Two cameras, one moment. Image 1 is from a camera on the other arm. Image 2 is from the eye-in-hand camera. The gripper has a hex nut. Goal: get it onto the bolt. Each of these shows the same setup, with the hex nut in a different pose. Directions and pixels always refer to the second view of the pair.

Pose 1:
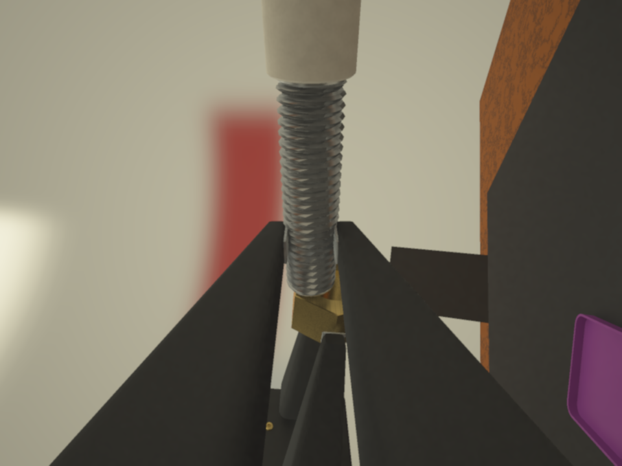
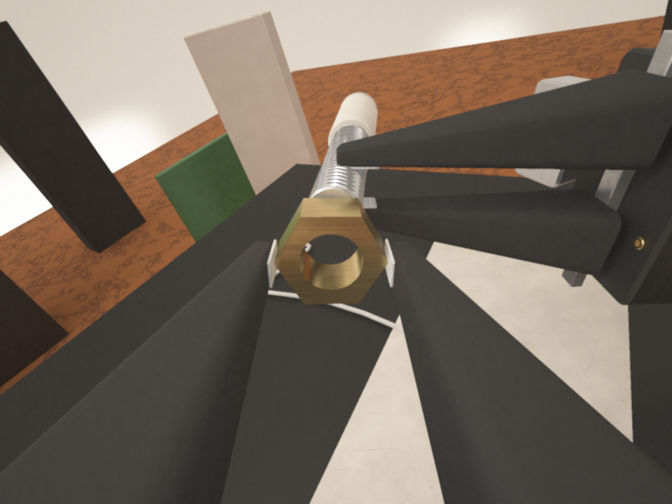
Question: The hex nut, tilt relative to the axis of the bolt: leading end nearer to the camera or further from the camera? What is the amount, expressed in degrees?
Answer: 8° further
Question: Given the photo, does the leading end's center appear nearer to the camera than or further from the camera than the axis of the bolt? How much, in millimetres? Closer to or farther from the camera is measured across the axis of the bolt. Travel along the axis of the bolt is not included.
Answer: 10 mm further
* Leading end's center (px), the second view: (331, 239)
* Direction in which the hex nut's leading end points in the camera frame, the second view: [-0.01, -0.47, 0.88]

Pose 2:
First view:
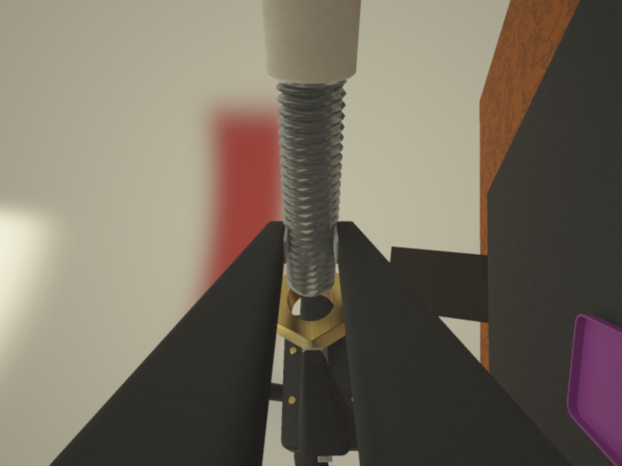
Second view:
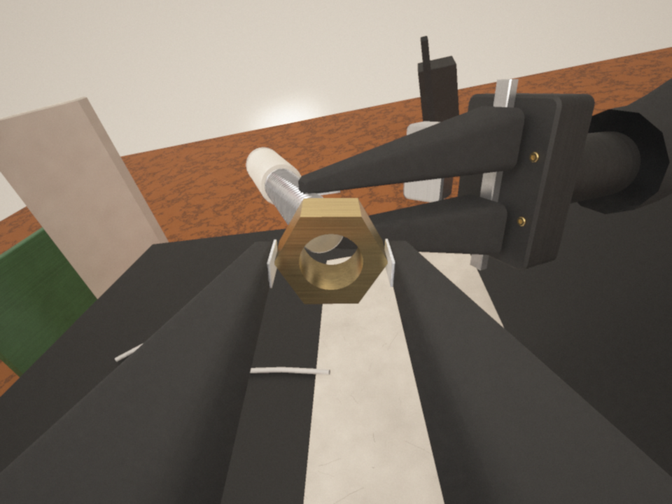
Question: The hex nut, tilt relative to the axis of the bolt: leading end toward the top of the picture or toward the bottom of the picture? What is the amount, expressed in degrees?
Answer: 4° up
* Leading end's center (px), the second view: (331, 239)
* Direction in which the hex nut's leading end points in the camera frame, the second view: [-0.01, -0.47, 0.88]

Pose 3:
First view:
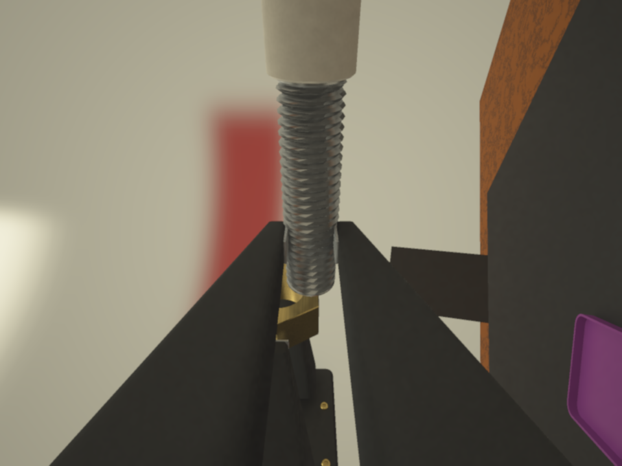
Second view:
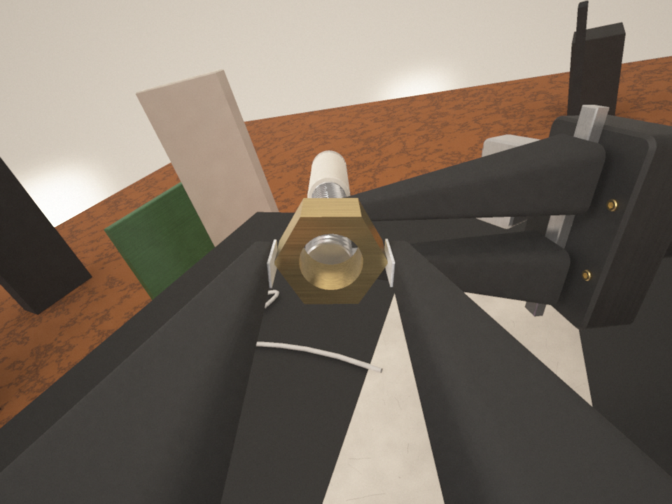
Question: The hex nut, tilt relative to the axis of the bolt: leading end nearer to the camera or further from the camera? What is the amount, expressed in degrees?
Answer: 0°
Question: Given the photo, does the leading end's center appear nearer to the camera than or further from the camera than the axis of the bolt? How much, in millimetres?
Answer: 13 mm nearer
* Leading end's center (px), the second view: (331, 239)
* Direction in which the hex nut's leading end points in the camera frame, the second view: [-0.01, -0.47, 0.88]

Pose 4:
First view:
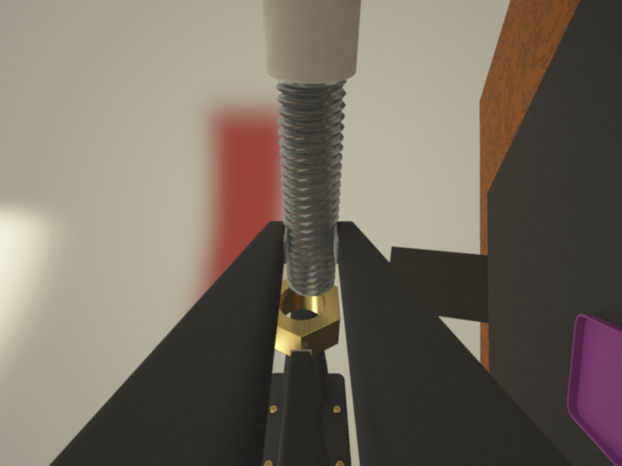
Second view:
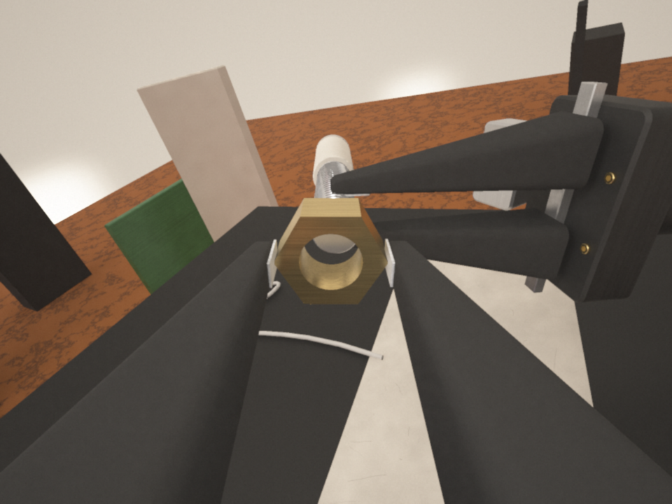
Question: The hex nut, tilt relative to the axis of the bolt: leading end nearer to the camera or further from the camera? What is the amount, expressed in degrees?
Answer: 0°
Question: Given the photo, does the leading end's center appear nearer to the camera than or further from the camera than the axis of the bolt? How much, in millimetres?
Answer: 4 mm nearer
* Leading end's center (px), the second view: (331, 239)
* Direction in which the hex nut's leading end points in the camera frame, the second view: [0.00, -0.47, 0.89]

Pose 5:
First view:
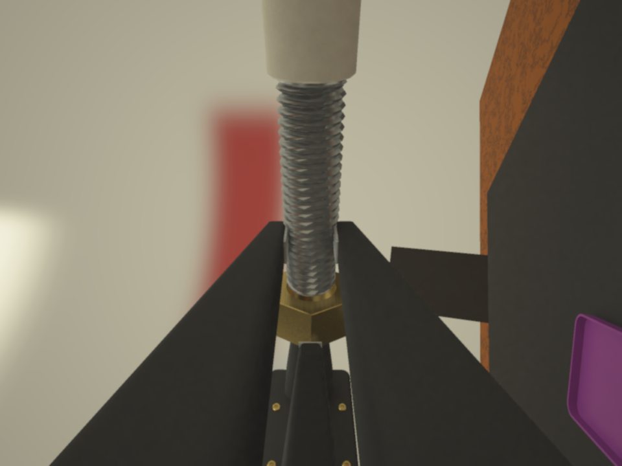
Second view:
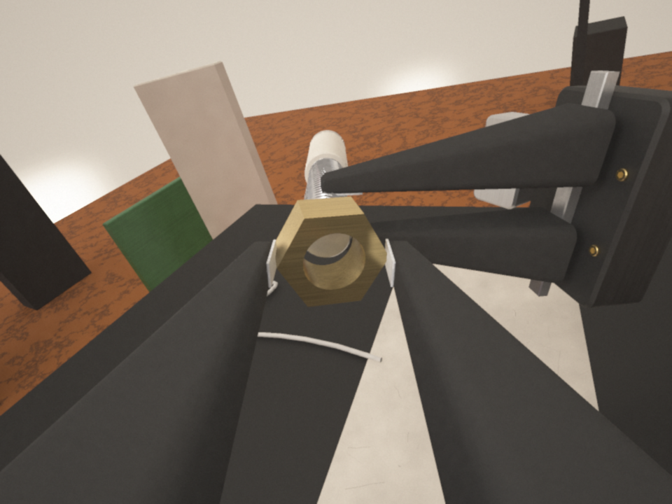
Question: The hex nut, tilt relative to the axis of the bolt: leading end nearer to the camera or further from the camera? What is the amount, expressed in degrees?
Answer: 1° further
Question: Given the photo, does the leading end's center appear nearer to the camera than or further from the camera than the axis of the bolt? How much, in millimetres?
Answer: 0 mm
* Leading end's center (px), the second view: (325, 240)
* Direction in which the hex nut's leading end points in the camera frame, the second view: [-0.21, -0.45, 0.87]
